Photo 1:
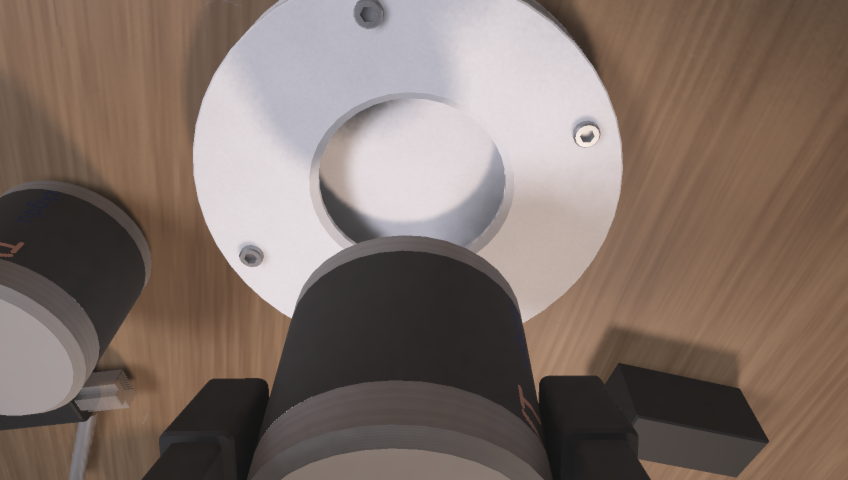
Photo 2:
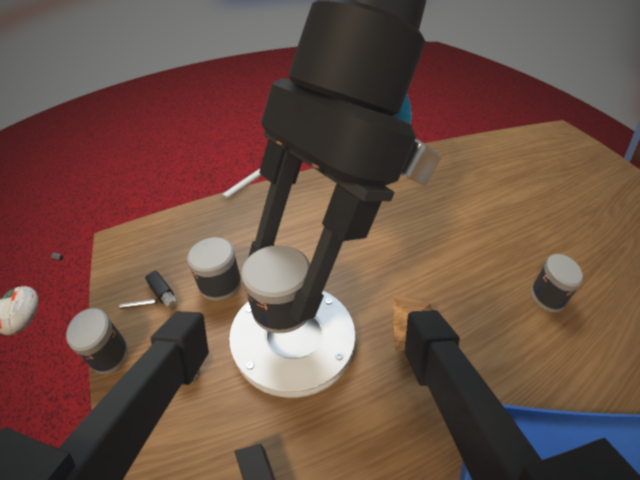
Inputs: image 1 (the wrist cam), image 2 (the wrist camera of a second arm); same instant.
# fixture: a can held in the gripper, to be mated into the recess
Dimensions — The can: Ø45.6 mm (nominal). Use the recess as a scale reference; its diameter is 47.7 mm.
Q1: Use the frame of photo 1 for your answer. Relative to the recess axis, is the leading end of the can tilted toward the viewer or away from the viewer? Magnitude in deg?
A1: 0.0°
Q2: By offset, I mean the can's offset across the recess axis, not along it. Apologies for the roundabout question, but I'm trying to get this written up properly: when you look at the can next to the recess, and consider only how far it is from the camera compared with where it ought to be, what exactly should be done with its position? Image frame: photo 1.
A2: Move it closer to the camera
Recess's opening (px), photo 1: (411, 190)
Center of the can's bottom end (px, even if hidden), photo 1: (408, 322)
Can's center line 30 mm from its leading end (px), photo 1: (403, 445)
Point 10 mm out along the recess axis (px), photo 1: (410, 211)
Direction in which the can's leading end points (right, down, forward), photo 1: [0.01, -0.56, 0.83]
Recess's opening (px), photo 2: (294, 332)
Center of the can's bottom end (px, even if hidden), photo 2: (282, 309)
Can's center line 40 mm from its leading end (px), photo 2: (276, 273)
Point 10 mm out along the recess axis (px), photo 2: (293, 326)
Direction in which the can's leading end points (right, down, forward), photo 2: [0.02, 0.74, 0.67]
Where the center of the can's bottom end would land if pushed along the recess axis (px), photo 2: (286, 337)
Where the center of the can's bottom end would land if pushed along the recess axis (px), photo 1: (412, 217)
